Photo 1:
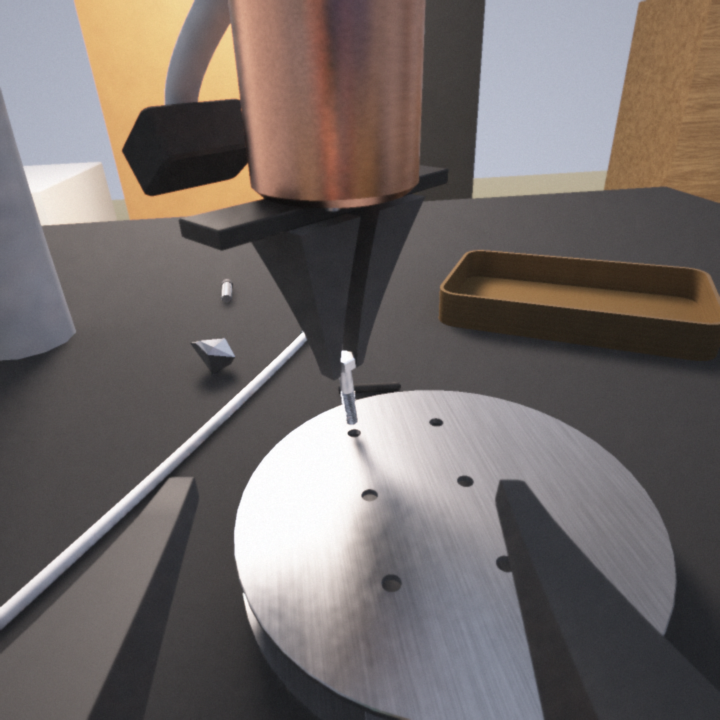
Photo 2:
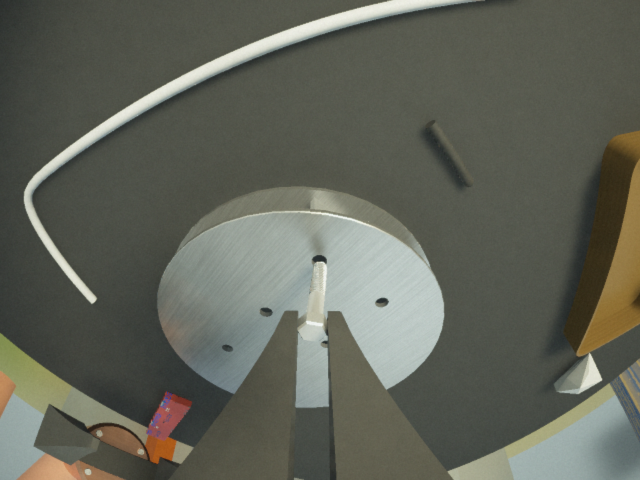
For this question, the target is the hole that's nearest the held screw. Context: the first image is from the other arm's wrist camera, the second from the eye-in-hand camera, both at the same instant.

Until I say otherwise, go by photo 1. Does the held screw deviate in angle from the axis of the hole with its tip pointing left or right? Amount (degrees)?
Right, 4 degrees

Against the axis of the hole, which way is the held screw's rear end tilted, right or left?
Left

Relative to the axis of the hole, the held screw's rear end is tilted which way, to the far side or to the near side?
Near side

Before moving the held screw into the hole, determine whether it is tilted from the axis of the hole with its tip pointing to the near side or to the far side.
Far side

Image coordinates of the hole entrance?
(354, 433)

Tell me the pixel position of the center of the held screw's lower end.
(351, 421)

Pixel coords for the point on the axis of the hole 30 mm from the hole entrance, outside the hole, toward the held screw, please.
(351, 378)

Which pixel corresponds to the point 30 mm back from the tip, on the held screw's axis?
(344, 368)

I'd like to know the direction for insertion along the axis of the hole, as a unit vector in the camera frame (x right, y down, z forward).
[0.04, 0.87, 0.49]

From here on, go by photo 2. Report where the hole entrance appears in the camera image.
(319, 261)

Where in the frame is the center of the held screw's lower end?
(320, 267)

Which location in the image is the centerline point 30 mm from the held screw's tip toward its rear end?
(313, 320)

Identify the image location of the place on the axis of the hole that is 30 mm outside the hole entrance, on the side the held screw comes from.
(319, 311)

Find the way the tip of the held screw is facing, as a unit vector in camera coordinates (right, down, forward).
[0.07, -0.53, 0.85]

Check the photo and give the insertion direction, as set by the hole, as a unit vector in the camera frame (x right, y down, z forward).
[-0.01, -0.54, 0.84]

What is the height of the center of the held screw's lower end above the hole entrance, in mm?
5.7 mm

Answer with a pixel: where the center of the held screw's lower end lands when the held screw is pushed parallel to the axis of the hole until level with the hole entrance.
(320, 259)

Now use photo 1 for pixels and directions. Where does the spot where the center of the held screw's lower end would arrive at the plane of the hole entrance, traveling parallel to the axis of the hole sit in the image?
(352, 431)
